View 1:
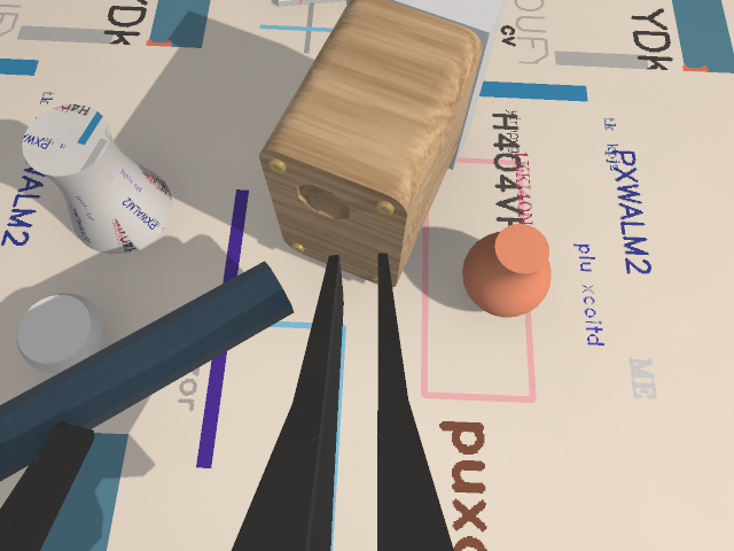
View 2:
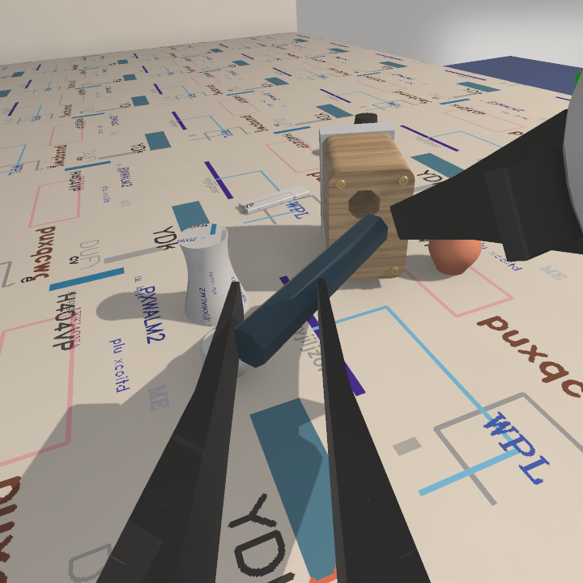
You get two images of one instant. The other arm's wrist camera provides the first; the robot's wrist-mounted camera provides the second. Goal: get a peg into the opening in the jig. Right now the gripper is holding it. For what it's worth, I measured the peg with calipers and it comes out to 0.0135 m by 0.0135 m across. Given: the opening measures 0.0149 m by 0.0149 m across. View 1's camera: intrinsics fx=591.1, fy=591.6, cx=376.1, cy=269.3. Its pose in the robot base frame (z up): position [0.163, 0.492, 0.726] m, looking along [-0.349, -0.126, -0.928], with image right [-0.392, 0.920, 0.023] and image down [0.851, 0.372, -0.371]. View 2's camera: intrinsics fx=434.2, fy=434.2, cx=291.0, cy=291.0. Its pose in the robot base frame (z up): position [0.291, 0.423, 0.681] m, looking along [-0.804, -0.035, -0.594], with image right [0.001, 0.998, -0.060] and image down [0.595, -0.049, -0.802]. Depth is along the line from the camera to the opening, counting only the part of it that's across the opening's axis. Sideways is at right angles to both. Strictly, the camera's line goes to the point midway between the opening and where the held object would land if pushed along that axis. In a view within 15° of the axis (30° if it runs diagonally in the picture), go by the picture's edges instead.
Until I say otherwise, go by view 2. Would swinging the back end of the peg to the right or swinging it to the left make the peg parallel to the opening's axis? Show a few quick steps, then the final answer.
Tip at [373, 229]
50 mm back along its center line: [310, 287]
If it were straight, that would be at [395, 300]
The difference has a component of 77.5 px to the left
At about 2.9 px/mm, that's 77.5 / 2.9 = 26.7 mm
Its back end leans asin(26.7 / 50) = 32° that way, so its tip points to the right
Answer: Right

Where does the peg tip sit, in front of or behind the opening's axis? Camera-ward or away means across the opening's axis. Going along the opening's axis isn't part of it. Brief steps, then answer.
View 2: tip at [373, 229], opening at [364, 205]
View 1: tip at [279, 286], opening at [323, 202]
Let g be the gap along the axis, d the offset away from view 2's camera, and s the offset to the right in view 2
s ≈ 0.5 mm
In view 2 it looks 11.1 mm out along the axis: 0.45 g + 0.89 d = 11.1
In view 1 it looks 23.3 mm out along the axis: 0.91 g + 0.34 d - 0.23 s = 23.3
Solving: g = 26.0 mm, d = -0.7 mm
Answer: In front
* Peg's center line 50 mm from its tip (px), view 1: [85, 395]
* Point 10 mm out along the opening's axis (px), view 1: [306, 234]
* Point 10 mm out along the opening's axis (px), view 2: [367, 214]
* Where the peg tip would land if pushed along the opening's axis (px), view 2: [364, 203]
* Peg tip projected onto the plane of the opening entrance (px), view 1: [323, 201]

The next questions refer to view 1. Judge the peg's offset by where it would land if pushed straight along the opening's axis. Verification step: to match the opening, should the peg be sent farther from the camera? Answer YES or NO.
YES

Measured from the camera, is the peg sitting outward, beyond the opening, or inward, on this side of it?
Inward
